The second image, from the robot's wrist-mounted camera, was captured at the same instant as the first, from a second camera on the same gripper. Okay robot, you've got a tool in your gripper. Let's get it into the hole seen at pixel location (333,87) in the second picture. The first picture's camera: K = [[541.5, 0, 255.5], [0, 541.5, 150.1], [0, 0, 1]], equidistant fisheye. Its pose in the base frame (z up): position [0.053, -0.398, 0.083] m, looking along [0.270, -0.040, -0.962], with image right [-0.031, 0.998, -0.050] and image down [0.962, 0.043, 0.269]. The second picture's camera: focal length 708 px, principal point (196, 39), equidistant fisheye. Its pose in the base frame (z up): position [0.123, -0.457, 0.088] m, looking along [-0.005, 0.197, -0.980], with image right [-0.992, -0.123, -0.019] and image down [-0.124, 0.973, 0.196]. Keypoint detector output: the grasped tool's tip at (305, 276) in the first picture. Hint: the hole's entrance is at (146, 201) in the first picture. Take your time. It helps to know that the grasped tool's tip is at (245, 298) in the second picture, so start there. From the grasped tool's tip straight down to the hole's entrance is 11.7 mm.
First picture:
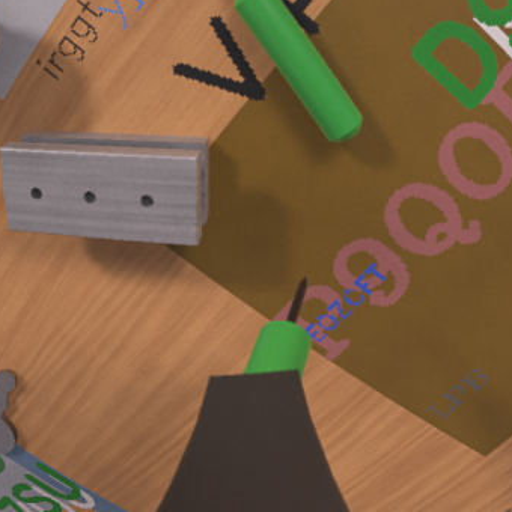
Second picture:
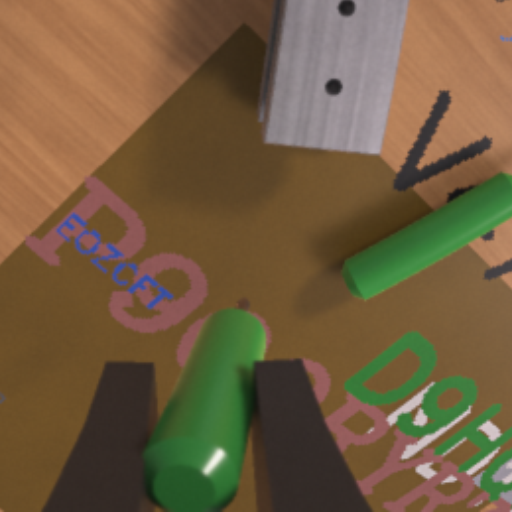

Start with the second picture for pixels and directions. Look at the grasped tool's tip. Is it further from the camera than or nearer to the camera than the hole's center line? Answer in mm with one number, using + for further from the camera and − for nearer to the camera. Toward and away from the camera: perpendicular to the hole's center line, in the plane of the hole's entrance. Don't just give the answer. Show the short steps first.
The second picture: tip at (245, 298), hole at (333, 87)
The first picture: tip at (305, 276), hole at (146, 201)
Let g be the gap along the axis, d the offset away from the second picture's camera, and s the offset to the right in the second picture
s ≈ -24.2 mm
In the second picture it looks 23.2 mm out along the axis: 0.31 g + 0.9 d + 0.3 s = 23.2
In the first picture it looks -4.9 mm out along the axis: 0.43 g - 0.75 d - 0.51 s = -4.9
Solving: g = 11.8 mm, d = 29.8 mm
Final answer: 29.8

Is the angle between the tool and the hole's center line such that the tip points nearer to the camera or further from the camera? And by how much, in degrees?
15° further
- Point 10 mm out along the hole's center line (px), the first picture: (135, 217)
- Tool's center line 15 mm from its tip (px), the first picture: (290, 323)
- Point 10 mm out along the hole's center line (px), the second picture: (344, 103)
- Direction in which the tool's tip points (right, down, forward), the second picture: [0.16, 0.04, 0.99]
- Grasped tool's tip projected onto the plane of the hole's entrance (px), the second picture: (242, 265)
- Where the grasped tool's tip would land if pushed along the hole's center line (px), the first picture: (304, 252)

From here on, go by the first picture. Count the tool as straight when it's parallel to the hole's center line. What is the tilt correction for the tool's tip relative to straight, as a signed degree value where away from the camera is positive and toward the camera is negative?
+12°

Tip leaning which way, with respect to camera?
Toward the camera.
